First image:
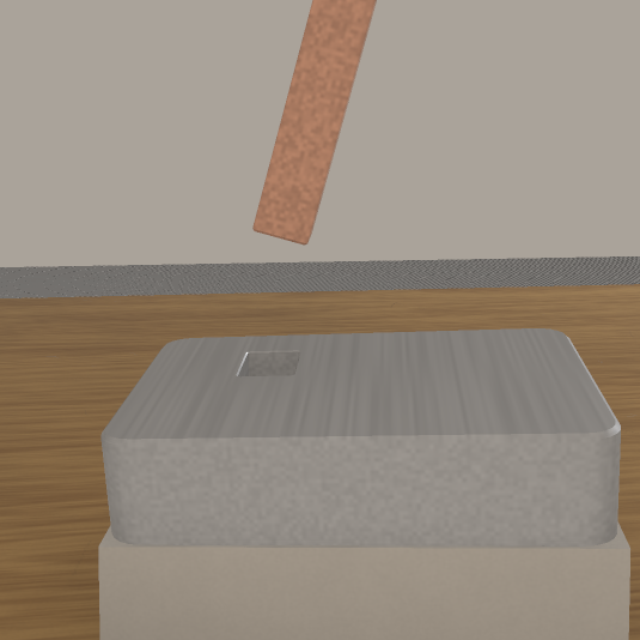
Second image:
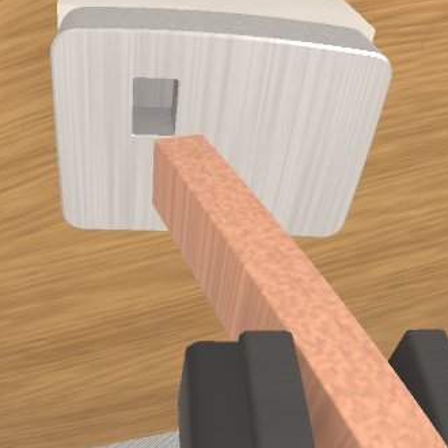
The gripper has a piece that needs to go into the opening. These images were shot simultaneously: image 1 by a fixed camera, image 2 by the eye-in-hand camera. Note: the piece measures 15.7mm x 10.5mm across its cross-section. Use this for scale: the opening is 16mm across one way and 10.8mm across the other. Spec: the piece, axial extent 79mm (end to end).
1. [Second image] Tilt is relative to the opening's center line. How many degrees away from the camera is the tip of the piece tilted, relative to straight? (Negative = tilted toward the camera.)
2°
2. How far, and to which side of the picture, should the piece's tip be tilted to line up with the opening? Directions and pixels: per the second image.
18° to the right
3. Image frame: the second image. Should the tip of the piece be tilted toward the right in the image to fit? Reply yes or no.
yes
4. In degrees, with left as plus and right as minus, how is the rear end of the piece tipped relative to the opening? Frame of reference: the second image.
-18°
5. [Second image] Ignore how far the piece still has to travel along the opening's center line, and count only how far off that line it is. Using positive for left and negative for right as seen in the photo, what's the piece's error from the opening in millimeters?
-4.0 mm
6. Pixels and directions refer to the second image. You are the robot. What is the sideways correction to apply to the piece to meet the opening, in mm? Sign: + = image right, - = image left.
-4.0 mm
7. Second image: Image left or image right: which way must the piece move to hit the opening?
Image left
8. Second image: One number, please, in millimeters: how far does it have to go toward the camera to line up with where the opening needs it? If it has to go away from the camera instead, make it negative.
+1.1 mm
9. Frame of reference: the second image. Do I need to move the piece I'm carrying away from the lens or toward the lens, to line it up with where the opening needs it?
I need to move it toward the lens.
